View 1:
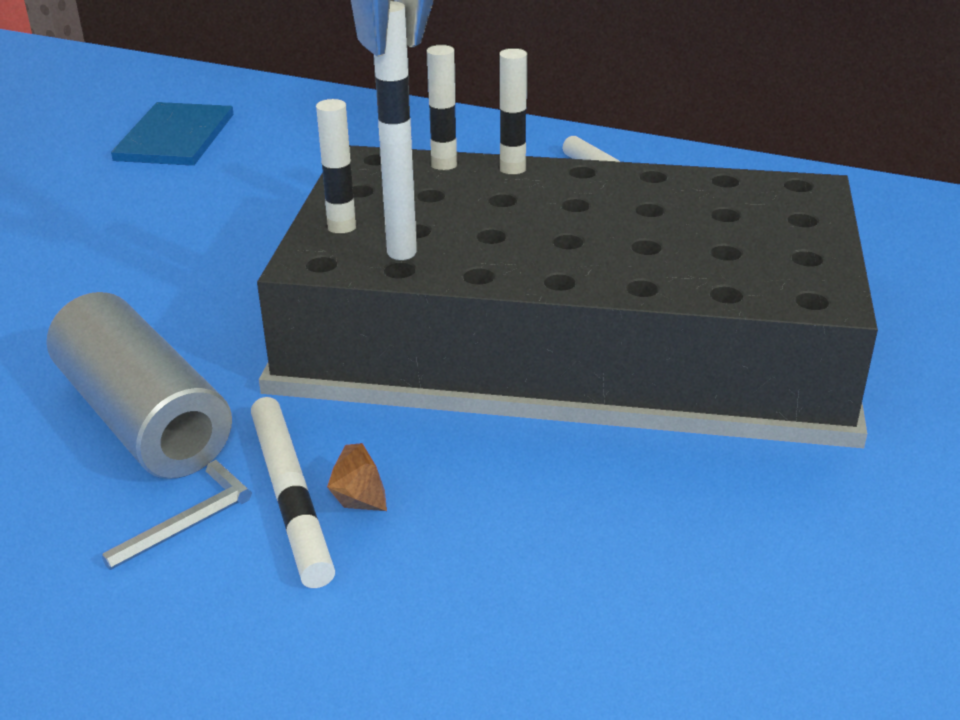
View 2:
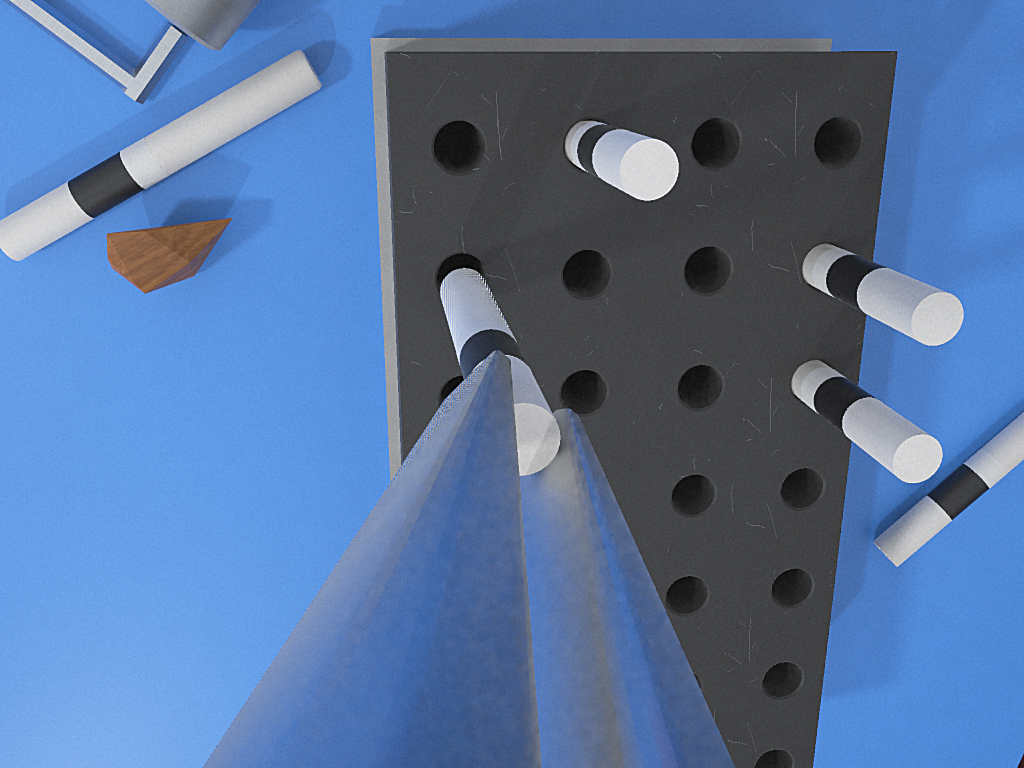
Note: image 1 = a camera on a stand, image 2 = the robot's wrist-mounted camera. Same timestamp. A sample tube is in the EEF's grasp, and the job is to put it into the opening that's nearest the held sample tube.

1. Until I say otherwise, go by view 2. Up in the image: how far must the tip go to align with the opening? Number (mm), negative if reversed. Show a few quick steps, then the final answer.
Tip at (463, 290), opening at (462, 278)
Gap along the axis ≈ 7.2 mm
Pushed straight in, it lands at (461, 283)
Its miss has a component of 5.6 px down in the image
Scale that way ≈ 4.22 px/mm
Offset = 5.6 / 4.22 = 1.3 mm
=> +1.3
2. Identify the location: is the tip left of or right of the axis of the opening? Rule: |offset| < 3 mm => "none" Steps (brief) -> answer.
Tip at (463, 290), opening at (462, 278)
Gap along the axis ≈ 7.2 mm
Pushed straight in, it lands at (461, 283)
Its miss has a component of 1.0 px left
Scale that way ≈ 4.29 px/mm
Offset = 1.0 / 4.29 = 0.2 mm
=> none
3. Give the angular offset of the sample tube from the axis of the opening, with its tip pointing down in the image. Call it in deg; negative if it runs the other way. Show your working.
Tip at (463, 290)
50 mm back along its center line: (488, 354)
If it were straight, that would be at (488, 354)
The difference has a component of 0.0 px down in the image
At about 5.39 px/mm, that's 0.0 / 5.39 = 0.0 mm
Its rear end leans asin(0.0 / 50) = 0° that way
=> 0
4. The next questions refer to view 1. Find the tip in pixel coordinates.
(401, 253)
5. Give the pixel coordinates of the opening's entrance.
(399, 269)
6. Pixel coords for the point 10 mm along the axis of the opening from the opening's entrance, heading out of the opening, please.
(398, 245)
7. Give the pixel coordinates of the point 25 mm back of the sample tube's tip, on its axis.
(398, 191)
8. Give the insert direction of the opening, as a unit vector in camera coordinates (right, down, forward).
[0.01, 0.81, 0.58]
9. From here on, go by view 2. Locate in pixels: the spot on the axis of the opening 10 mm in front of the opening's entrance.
(465, 287)
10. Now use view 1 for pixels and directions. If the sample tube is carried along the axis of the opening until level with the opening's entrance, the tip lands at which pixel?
(402, 270)
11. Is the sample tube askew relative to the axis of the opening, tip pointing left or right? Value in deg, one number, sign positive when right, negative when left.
0
